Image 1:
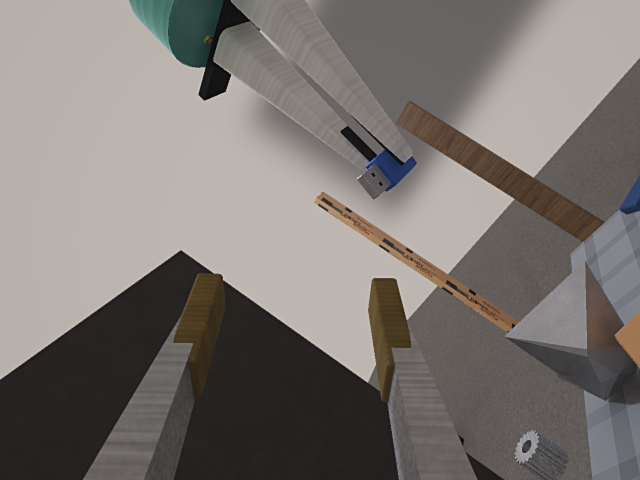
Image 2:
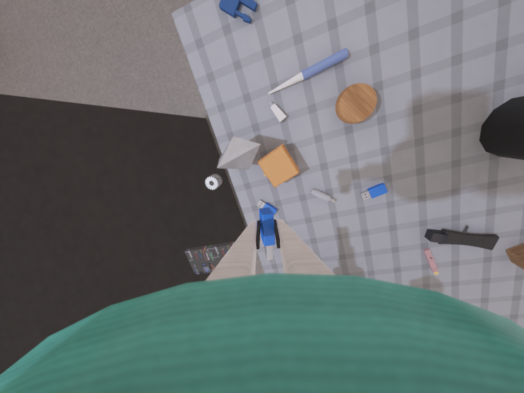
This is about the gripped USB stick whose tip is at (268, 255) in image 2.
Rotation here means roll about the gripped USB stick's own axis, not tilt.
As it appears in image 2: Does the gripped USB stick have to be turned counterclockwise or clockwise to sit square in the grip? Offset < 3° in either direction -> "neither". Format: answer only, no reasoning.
clockwise
